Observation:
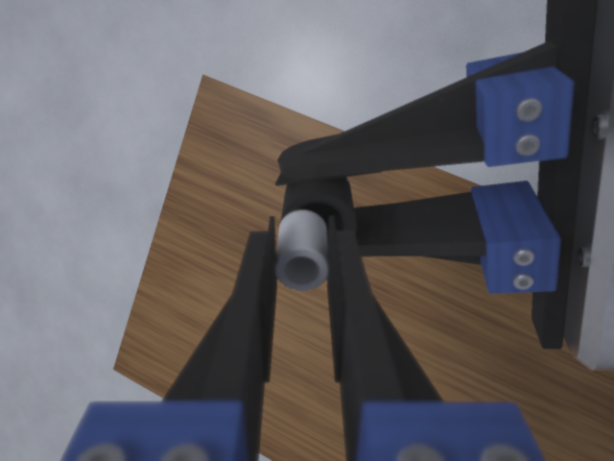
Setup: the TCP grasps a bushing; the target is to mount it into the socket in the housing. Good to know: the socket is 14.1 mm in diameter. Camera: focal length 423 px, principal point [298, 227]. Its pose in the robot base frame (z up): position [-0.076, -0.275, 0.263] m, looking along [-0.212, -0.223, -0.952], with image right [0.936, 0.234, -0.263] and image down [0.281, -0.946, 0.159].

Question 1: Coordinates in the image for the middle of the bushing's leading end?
[302, 231]
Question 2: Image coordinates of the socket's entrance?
[318, 228]
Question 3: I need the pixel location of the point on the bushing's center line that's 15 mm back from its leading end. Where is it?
[301, 264]
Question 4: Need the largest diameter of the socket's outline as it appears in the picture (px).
52 px
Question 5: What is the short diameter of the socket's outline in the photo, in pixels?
44 px
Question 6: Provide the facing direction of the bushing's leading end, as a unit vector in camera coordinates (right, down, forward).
[0.02, -0.52, 0.85]
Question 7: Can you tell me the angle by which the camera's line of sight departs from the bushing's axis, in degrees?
31.8°
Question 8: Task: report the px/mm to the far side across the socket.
3.2
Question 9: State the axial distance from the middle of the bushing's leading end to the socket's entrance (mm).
2.5 mm
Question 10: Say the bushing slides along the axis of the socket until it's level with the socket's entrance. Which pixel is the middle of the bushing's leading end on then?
[302, 226]
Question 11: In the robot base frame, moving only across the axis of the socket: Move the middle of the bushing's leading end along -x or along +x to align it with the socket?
+x
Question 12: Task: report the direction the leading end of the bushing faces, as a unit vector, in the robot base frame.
[-0.31, 0.31, -0.90]
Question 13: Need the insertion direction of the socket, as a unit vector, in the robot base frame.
[-0.29, 0.30, -0.91]
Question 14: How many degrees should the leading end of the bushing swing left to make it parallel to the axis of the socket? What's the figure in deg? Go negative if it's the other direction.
-1.0
